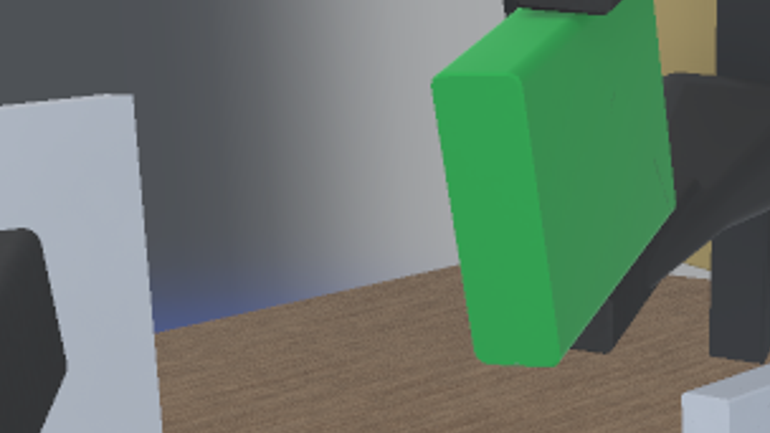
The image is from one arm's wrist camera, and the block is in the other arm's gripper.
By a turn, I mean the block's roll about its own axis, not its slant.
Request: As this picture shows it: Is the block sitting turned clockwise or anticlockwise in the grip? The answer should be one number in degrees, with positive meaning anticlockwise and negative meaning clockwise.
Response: +6.7
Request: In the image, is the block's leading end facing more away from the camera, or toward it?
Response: toward
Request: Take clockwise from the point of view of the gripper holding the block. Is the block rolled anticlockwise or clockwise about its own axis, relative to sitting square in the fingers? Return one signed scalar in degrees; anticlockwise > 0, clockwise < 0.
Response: -6.7
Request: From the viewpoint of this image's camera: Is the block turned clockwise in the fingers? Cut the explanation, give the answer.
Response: no
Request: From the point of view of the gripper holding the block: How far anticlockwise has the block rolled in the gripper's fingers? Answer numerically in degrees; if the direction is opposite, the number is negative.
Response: -6.7
